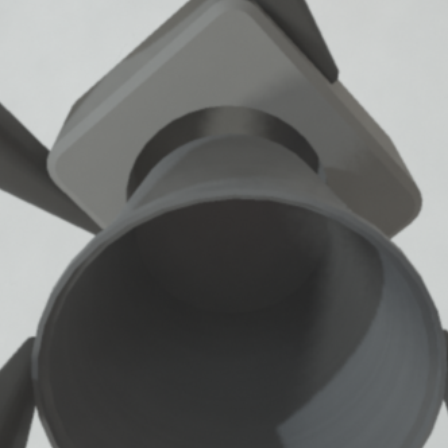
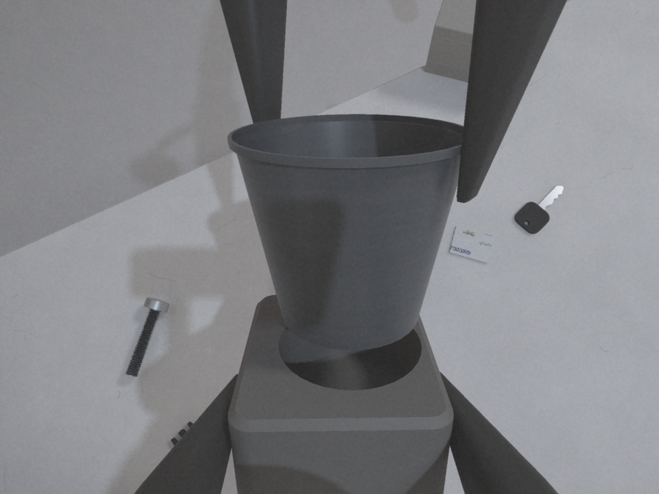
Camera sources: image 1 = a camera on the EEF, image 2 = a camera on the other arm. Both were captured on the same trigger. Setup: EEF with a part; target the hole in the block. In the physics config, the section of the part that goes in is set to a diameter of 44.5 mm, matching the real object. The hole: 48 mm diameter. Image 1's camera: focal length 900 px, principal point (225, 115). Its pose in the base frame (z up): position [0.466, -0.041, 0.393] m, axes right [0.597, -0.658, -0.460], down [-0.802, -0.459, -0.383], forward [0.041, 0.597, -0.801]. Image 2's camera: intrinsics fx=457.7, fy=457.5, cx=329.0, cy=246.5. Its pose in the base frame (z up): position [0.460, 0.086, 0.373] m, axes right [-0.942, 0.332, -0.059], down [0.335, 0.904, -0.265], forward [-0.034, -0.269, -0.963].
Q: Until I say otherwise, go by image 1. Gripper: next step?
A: It's lined up and straight, so push it straight in.
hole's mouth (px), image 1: (227, 202)
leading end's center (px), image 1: (231, 227)
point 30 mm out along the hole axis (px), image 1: (230, 262)
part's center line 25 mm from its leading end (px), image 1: (234, 281)
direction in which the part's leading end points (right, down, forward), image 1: [-0.02, -0.31, 0.95]
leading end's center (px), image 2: (349, 309)
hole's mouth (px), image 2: (349, 341)
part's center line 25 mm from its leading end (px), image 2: (350, 239)
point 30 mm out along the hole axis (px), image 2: (350, 261)
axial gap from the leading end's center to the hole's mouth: 12.2 mm
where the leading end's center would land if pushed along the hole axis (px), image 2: (349, 339)
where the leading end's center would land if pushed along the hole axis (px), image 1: (230, 204)
